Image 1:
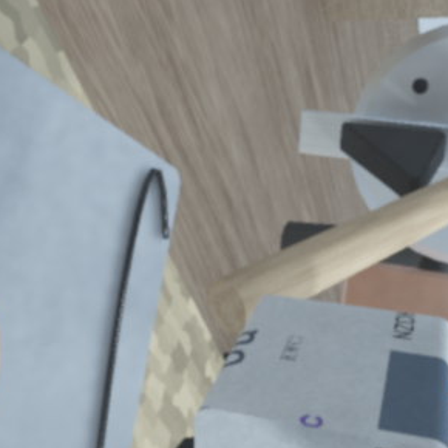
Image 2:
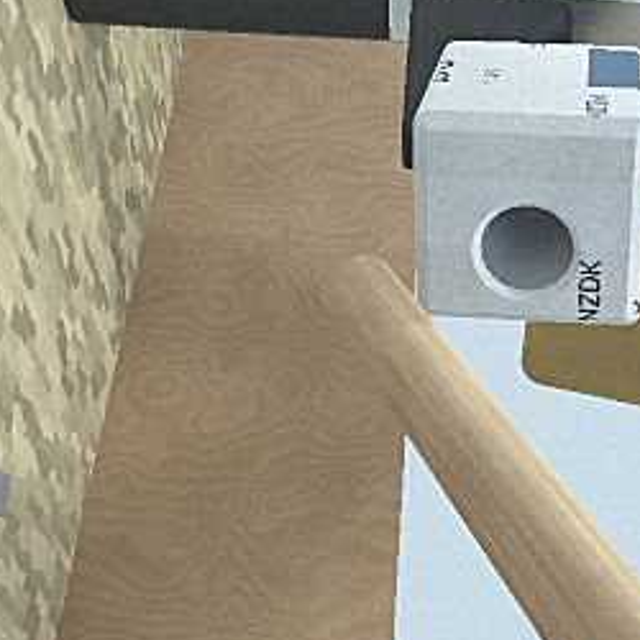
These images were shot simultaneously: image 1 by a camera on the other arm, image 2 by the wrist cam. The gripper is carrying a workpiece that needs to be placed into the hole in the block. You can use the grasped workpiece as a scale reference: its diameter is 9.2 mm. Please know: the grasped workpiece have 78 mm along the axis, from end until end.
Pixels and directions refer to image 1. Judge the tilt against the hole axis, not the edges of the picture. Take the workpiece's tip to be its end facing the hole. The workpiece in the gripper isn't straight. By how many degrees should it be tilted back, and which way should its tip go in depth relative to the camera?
12°, tip toward the camera
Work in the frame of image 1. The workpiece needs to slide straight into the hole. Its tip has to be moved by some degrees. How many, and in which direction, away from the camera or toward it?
12 degrees, toward the camera.
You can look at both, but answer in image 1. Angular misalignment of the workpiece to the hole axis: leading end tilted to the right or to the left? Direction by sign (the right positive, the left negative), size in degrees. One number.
-27
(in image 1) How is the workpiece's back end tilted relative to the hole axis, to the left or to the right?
right
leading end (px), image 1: (225, 307)
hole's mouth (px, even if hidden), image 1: (349, 361)
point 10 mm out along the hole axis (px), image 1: (357, 328)
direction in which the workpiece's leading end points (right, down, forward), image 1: [-0.72, 0.23, -0.65]
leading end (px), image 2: (357, 289)
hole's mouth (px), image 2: (526, 252)
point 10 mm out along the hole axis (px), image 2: (521, 292)
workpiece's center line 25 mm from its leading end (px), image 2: (438, 400)
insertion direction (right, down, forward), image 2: [0.07, -0.39, 0.92]
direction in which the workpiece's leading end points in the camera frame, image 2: [-0.43, -0.38, 0.82]
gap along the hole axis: 2.4 mm
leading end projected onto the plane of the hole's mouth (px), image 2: (361, 280)
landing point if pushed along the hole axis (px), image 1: (221, 314)
